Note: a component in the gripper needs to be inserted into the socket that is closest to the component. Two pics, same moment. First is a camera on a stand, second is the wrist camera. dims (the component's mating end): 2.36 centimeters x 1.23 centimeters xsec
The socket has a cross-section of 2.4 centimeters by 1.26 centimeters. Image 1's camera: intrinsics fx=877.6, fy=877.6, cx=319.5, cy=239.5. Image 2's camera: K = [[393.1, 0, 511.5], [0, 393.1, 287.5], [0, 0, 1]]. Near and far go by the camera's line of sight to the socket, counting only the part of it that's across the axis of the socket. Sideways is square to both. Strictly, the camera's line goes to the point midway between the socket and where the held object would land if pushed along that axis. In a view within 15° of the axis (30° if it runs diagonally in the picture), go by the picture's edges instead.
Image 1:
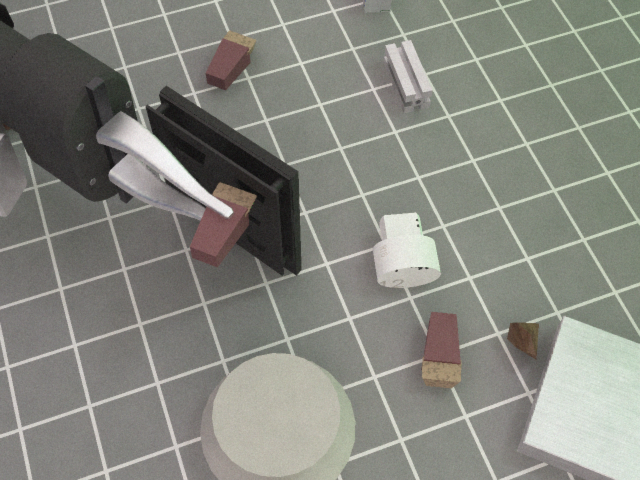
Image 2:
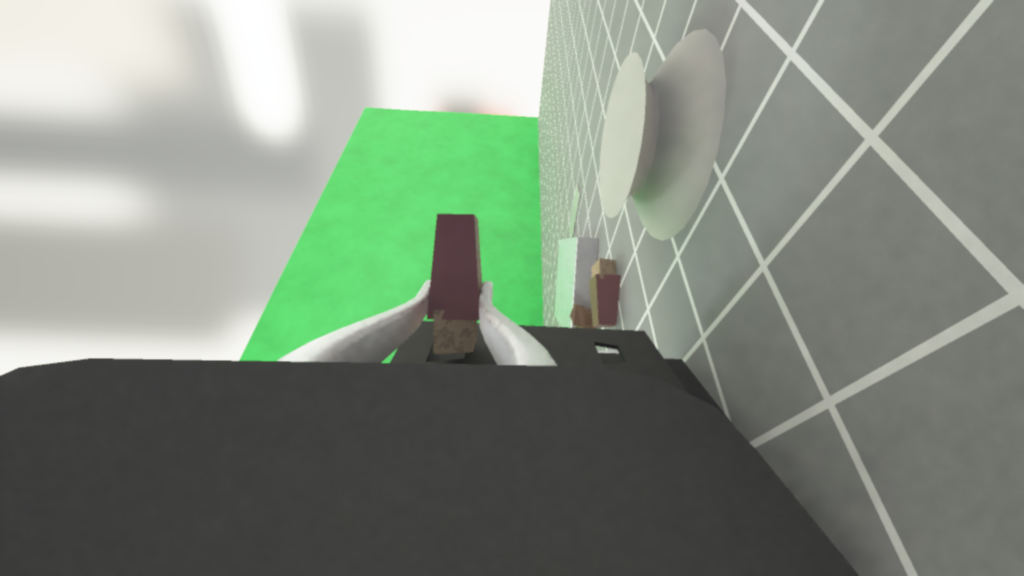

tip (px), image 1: [239, 194]
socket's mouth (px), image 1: [250, 192]
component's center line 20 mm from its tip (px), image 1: [223, 221]
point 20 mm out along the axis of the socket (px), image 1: [226, 216]
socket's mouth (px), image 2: [449, 345]
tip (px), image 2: [457, 346]
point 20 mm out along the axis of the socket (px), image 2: [449, 294]
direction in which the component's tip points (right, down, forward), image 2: [-0.02, 1.00, 0.09]
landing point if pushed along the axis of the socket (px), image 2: [457, 354]
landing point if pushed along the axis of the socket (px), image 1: [242, 190]

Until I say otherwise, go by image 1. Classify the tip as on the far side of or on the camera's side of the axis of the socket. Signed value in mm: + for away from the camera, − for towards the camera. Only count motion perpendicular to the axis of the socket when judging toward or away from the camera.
+6

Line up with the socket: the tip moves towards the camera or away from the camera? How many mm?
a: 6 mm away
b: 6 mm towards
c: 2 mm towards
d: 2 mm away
b

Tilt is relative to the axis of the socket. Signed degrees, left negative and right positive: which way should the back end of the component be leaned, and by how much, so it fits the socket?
-13°

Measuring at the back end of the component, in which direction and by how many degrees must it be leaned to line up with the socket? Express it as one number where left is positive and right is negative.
+13°

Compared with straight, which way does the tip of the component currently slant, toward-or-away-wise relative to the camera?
Away from the camera

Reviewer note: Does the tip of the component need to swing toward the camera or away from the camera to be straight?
The tip needs to swing 8° toward the camera.
